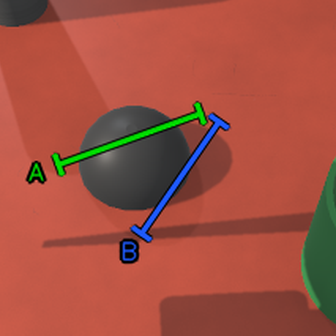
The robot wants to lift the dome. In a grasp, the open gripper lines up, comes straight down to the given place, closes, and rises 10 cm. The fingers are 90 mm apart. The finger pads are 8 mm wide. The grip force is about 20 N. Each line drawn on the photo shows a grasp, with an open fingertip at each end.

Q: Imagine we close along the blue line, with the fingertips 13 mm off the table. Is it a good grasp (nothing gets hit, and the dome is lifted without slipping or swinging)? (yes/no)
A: no
